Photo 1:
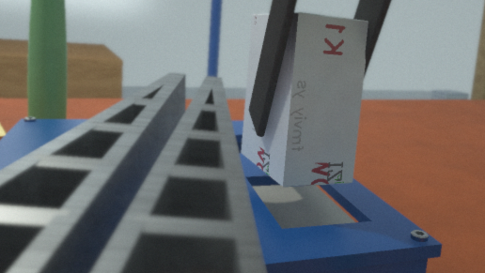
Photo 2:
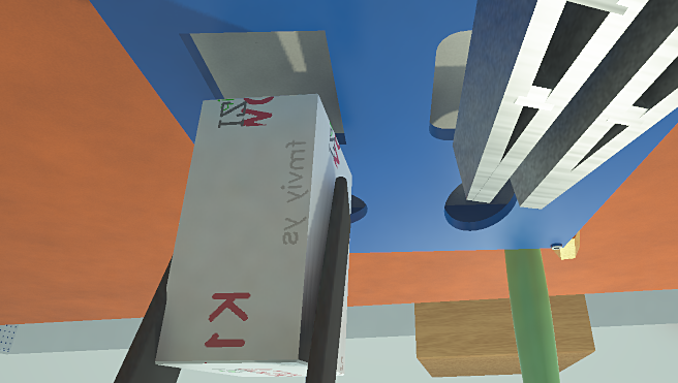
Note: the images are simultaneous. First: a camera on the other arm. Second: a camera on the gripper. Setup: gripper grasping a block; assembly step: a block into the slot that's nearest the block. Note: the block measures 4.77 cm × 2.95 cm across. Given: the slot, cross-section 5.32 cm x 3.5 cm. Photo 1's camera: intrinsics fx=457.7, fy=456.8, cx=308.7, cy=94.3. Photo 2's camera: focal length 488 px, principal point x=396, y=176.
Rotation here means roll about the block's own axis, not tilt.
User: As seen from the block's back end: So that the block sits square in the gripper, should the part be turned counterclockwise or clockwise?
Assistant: Clockwise
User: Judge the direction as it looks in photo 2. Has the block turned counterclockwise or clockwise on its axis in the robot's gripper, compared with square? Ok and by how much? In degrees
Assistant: Counterclockwise, 5°
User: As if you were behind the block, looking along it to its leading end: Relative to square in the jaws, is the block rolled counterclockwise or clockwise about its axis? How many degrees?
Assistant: Counterclockwise, 5°
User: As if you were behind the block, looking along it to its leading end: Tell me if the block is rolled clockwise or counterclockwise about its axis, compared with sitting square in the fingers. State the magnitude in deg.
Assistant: Counterclockwise, 5°
